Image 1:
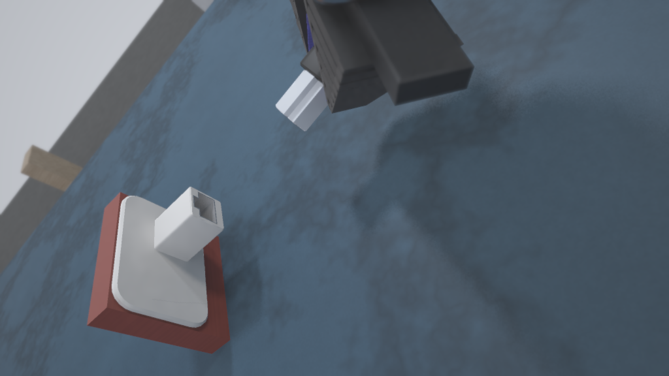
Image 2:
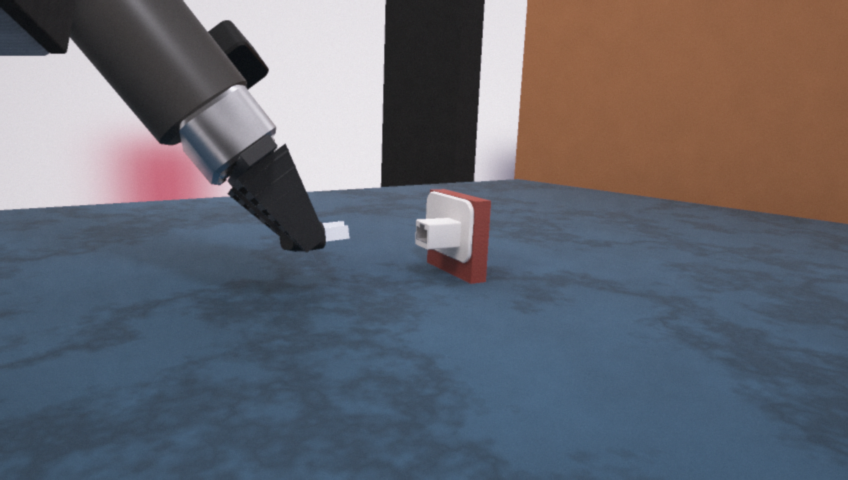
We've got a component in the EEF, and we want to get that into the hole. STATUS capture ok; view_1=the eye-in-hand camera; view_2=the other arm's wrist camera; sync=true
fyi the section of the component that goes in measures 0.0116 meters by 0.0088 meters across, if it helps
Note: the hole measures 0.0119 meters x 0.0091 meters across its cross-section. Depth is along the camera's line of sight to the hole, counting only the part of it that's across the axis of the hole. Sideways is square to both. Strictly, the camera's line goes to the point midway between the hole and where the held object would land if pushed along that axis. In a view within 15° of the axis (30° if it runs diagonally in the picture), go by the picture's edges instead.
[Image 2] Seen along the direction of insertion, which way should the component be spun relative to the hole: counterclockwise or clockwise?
It should be spun clockwise.
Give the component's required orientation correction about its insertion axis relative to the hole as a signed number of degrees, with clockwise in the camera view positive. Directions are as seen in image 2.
11.7°
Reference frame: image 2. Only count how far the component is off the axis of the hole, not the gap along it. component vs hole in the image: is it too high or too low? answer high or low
high
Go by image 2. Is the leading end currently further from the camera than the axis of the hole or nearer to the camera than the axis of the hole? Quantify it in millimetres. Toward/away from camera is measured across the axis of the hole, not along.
0 mm
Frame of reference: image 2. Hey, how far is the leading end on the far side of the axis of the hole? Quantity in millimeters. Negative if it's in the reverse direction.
0
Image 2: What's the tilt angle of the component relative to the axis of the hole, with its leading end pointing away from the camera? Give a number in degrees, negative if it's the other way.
+13.8
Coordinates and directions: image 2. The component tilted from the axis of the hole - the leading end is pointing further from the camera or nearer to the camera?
further
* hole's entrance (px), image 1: (207, 207)
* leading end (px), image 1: (290, 118)
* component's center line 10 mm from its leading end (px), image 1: (310, 94)
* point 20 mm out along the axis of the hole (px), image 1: (244, 173)
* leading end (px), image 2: (342, 232)
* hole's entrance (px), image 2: (421, 234)
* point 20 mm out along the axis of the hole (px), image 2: (388, 236)
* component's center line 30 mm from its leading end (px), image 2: (290, 238)
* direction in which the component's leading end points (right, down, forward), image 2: [0.73, -0.11, 0.67]
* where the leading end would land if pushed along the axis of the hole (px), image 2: (421, 227)
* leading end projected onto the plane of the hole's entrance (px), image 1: (198, 204)
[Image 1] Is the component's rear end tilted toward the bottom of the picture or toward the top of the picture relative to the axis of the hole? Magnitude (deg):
up, 7.6°
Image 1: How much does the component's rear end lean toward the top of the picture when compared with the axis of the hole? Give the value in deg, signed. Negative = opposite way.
+7.6
